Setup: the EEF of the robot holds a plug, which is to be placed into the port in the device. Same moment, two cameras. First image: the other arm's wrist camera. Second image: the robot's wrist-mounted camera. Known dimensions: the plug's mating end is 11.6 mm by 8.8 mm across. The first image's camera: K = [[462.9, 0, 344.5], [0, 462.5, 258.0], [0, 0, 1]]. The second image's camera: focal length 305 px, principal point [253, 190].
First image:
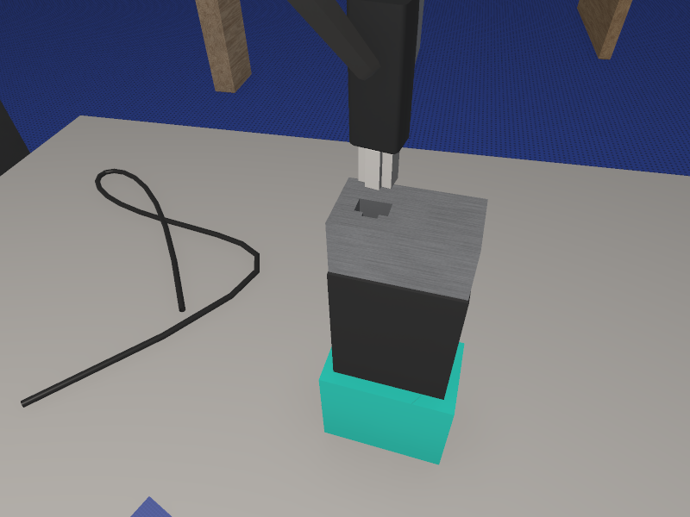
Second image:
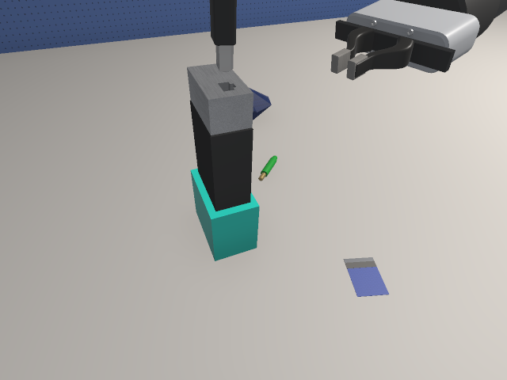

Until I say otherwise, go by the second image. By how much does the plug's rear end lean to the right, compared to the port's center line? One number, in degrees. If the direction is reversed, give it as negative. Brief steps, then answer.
Leading end at [223, 68]
30 mm back along its center line: [222, 11]
If it were straight, that would be at [221, 11]
The difference has a component of 1.4 px to the right
At about 1.89 px/mm, that's 1.4 / 1.89 = 0.7 mm
Its rear end leans asin(0.7 / 30) = 1° that way, so its leading end points to the left
=> 1
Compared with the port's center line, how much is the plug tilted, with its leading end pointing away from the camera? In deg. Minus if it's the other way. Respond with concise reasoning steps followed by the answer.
If it were straight, the plug would be seen about 69° from end-on
It's seen about 69° from end-on
Its rear end leans 69 - 69 = 0°
=> 0
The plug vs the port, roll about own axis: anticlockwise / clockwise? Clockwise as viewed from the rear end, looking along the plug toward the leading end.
clockwise
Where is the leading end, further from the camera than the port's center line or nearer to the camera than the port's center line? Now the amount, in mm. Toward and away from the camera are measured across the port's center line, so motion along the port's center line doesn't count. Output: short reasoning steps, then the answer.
The second image: leading end at [223, 68], port at [226, 86]
The first image: leading end at [378, 180], port at [373, 207]
Let g be the gap along the axis, d the offset away from the second image's camera, and s the offset to the right in the second image
s ≈ -1.3 mm
In the second image it looks 10.5 mm out along the axis: 0.91 g + 0.4 d = 10.5
In the first image it looks 1.3 mm across the axis (right is positive): 0.86 d - 0.52 s = 1.3
Solving: g = 11.2 mm, d = 0.7 mm
=> further, 0.7 mm
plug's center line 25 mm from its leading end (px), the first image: [380, 111]
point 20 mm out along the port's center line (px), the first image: [374, 158]
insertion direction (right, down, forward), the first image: [0.02, 0.72, 0.70]
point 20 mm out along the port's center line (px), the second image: [225, 53]
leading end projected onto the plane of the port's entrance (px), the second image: [224, 86]
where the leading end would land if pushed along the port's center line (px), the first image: [377, 206]
